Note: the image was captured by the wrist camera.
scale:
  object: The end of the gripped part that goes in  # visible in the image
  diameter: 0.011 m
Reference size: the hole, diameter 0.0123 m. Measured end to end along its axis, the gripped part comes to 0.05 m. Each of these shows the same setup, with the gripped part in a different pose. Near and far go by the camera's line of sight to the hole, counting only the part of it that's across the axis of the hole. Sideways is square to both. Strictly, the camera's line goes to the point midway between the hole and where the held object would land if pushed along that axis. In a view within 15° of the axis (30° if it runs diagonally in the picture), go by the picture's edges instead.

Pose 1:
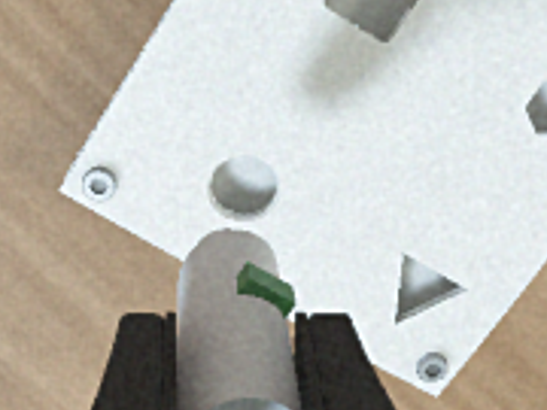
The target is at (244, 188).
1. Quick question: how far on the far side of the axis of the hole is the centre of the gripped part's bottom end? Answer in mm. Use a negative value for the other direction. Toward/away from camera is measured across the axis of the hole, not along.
0.3

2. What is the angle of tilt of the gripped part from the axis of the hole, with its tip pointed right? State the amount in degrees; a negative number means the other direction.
-2

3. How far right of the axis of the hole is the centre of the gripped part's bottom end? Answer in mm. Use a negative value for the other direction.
-2.9

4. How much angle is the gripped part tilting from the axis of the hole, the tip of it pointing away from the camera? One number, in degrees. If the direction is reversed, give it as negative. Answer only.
0
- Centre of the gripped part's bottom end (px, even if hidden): (226, 258)

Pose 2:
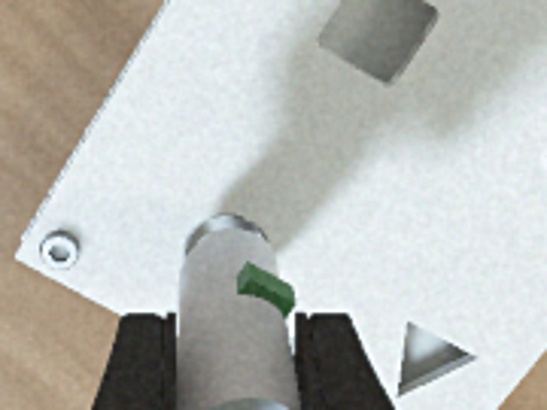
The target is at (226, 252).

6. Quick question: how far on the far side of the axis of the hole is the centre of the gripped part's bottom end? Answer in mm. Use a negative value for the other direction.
0.0

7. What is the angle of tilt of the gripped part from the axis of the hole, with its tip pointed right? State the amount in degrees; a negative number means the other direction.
0

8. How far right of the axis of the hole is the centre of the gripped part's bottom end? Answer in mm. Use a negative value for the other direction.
0.0

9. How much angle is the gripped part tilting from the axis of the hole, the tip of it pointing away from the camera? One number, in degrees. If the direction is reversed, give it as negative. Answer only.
0
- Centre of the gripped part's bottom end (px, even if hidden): (226, 258)

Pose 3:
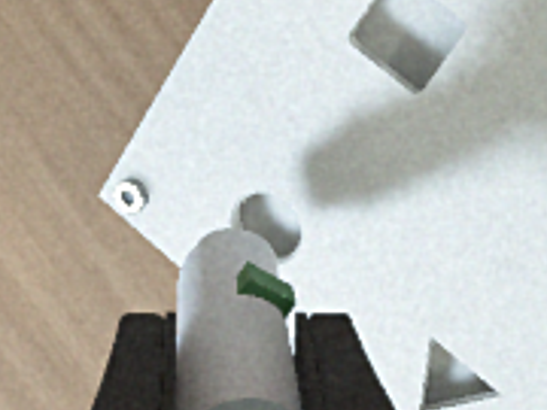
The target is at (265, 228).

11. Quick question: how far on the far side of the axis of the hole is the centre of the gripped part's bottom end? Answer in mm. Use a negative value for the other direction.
-0.4

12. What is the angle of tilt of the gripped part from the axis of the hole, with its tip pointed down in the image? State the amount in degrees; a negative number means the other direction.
-21

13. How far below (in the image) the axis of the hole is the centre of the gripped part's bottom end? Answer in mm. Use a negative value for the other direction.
-0.4

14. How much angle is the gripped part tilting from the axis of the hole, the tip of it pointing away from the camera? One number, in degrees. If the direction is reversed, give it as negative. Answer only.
21
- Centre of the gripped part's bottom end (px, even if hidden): (226, 258)

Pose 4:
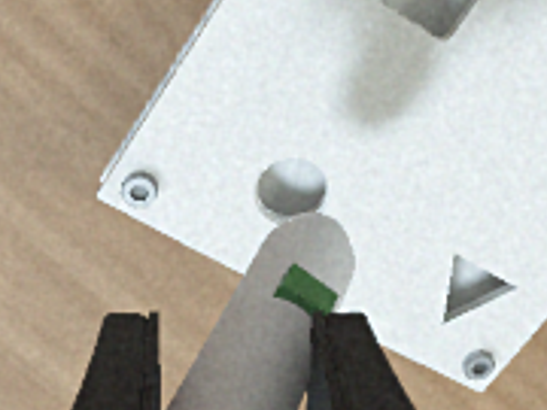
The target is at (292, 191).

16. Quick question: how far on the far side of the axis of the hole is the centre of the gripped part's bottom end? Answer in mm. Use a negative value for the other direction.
-1.6

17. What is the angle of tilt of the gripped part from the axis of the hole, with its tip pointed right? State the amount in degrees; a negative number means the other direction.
20

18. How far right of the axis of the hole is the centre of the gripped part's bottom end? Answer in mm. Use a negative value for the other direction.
2.3
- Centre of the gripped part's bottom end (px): (316, 241)

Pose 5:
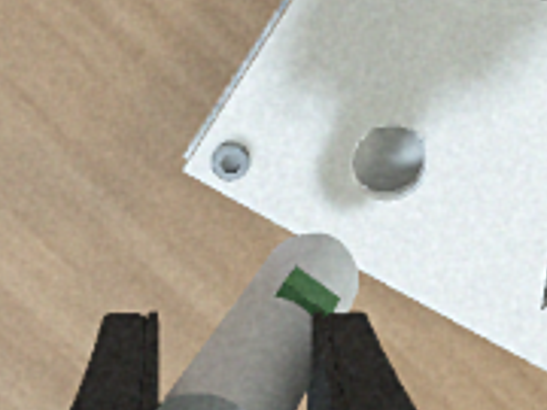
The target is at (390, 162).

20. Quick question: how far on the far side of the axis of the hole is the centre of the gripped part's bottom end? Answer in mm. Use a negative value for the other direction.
6.3

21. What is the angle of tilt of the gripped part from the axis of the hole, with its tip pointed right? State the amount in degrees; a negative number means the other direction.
20

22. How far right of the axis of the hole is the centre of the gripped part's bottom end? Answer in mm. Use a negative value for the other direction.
-16.0
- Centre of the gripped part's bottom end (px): (320, 263)

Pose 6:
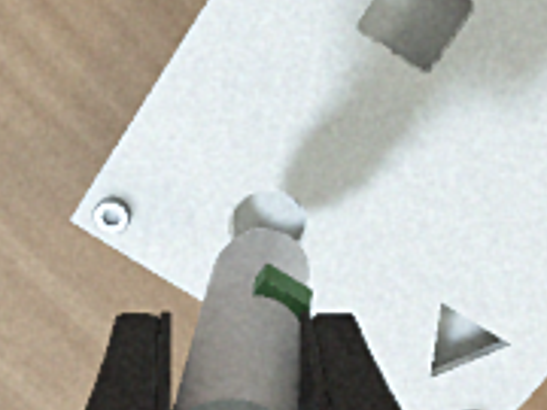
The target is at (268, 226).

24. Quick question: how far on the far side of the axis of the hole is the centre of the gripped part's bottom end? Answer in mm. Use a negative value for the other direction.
0.2

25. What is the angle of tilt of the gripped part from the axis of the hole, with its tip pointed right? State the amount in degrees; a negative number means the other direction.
0

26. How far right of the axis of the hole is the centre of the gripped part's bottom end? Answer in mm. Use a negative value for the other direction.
0.1

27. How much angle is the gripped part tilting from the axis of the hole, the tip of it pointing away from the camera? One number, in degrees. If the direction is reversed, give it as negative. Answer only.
0
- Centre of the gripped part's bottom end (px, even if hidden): (263, 258)

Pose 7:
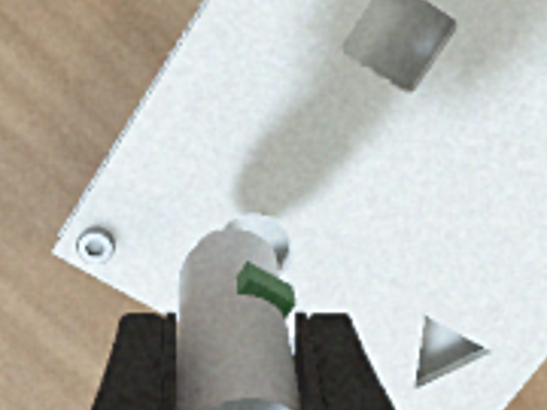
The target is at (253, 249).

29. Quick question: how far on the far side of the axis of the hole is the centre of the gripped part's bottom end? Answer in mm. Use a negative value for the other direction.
-3.5

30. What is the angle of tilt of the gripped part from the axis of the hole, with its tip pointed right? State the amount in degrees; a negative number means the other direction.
-1

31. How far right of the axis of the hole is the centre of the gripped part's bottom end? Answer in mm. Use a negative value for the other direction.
-4.4

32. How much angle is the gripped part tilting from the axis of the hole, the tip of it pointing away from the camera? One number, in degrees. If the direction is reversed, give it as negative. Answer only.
0
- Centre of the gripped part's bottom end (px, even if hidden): (226, 258)
